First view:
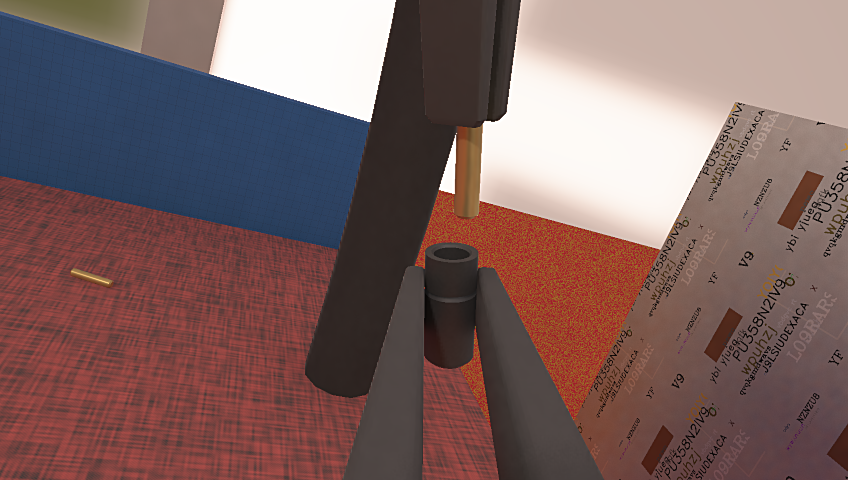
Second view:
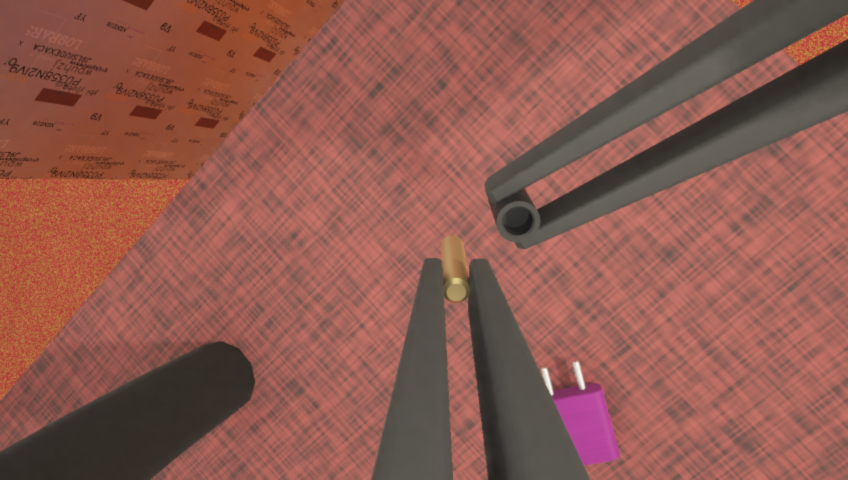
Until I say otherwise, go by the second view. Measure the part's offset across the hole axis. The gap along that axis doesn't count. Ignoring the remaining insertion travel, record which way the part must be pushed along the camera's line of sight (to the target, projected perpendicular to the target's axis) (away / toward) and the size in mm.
Toward, 1 mm

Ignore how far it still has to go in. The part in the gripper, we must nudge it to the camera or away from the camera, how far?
To the camera, 1 mm.

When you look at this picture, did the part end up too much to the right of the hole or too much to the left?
left
